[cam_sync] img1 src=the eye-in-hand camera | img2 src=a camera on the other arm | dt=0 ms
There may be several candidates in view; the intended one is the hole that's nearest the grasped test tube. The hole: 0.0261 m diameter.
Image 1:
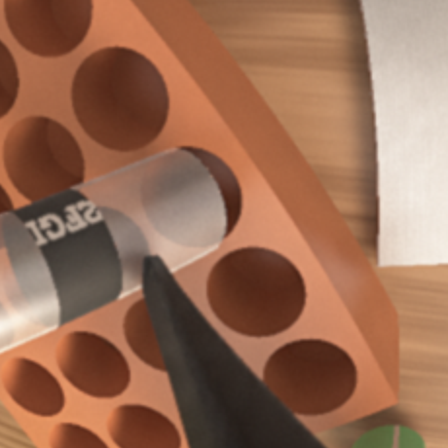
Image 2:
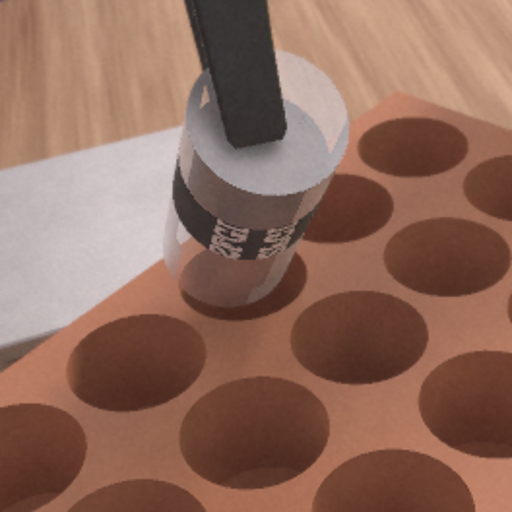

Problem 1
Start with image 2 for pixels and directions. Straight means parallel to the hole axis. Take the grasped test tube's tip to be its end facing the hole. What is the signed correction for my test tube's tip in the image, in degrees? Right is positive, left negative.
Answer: 10°

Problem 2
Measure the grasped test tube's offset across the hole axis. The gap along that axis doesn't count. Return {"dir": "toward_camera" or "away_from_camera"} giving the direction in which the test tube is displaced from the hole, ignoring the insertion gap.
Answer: {"dir": "away_from_camera"}

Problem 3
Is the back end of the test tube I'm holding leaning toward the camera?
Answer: Yes.

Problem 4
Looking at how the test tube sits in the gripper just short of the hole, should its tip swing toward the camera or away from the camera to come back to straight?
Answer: Its tip should swing 33° toward the camera.

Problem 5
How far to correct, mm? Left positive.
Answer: -3 mm
